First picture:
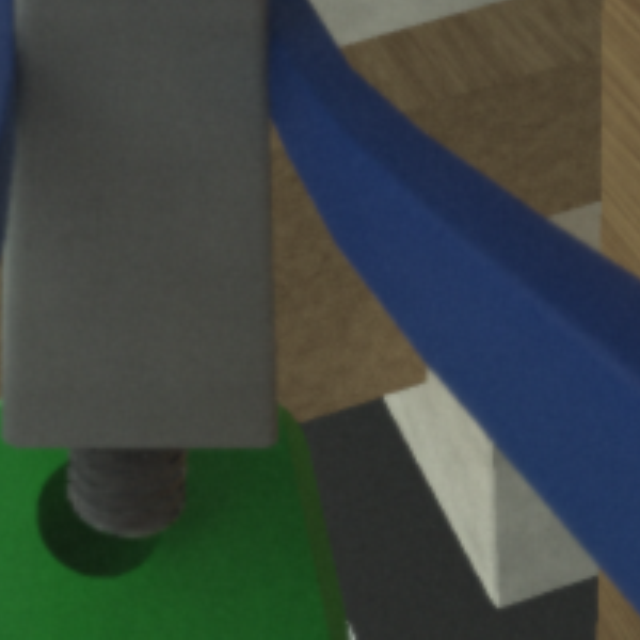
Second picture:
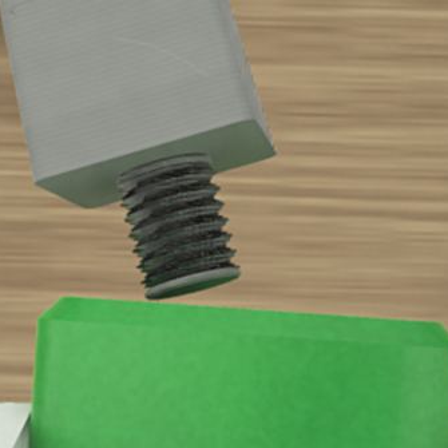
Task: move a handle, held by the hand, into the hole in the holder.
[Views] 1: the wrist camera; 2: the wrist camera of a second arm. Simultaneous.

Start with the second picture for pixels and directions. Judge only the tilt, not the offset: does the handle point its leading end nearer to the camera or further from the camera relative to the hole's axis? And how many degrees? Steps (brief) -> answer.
If it were straight, the handle would be seen about 91° from end-on
It's seen about 96° from end-on
Its back end leans 96 - 91 = 5° further from the camera, so its leading end points nearer to the camera
=> 5° nearer
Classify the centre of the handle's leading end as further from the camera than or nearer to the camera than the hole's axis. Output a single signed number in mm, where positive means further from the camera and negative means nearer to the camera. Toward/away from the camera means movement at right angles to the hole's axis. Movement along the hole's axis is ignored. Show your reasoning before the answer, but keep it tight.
The second picture: leading end at [194, 288], hole at [191, 304]
The first picture: leading end at [127, 497], hole at [99, 513]
Let g be the gap along the axis, d the offset away from the second picture's camera, and s the offset to the right in the second picture
s ≈ 0.1 mm
In the second picture it looks 1.6 mm out along the axis: 1.0 g = 1.6
In the first picture it looks 2.3 mm across the axis (right is positive): 0.97 d + 0.23 s = 2.3
Solving: g = 1.6 mm, d = 2.3 mm
=> 2.3
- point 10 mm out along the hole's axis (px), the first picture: [99, 434]
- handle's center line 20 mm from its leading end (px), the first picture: [130, 271]
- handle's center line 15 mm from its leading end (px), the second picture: [155, 139]
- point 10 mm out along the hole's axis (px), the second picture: [198, 199]
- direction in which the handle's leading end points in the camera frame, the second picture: [0.25, 0.97, -0.06]
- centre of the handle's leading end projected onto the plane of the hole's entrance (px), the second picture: [192, 304]
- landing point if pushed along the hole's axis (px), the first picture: [127, 509]
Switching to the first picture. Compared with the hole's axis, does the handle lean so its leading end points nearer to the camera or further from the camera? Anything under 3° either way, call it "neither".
nearer
